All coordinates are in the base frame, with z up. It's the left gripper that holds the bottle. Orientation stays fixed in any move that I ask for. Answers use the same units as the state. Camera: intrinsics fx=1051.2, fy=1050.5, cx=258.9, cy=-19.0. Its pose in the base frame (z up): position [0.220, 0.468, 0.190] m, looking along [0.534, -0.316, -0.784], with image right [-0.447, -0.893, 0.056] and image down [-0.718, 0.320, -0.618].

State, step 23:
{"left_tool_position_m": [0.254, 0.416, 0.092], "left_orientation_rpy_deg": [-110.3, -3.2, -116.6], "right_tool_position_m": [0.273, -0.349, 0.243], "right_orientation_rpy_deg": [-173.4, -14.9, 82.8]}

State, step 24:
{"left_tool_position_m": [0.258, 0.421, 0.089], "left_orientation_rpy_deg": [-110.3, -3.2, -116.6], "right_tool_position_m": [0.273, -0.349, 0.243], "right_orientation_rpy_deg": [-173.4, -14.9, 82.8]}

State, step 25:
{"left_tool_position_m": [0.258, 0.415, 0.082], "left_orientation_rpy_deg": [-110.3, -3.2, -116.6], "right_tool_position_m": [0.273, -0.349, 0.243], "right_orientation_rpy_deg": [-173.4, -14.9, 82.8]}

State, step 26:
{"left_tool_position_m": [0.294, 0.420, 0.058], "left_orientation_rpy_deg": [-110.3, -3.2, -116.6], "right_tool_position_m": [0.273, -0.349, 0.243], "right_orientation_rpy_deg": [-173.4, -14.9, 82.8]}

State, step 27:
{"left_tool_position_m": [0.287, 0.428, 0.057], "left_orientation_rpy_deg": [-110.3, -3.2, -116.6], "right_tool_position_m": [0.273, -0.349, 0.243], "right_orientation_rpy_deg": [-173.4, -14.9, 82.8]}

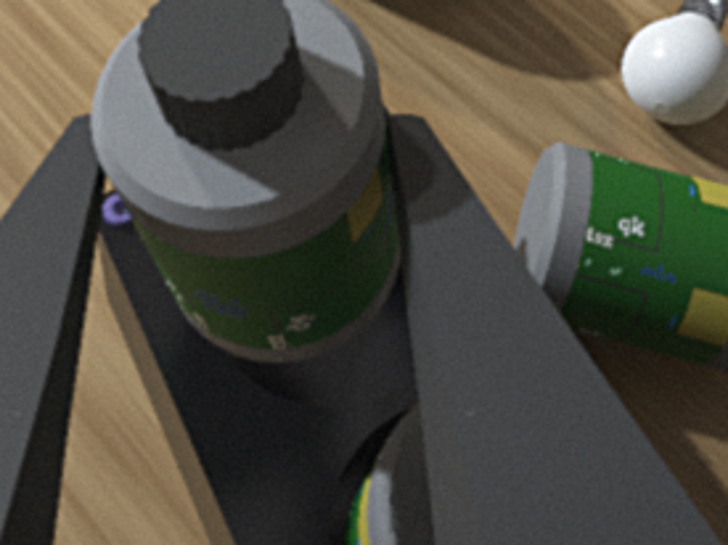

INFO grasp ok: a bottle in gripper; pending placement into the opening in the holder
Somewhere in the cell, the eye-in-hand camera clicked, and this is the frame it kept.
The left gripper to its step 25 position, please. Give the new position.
[0.258, 0.415, 0.082]

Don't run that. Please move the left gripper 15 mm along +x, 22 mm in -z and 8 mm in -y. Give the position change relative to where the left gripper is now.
[0.015, -0.008, -0.022]
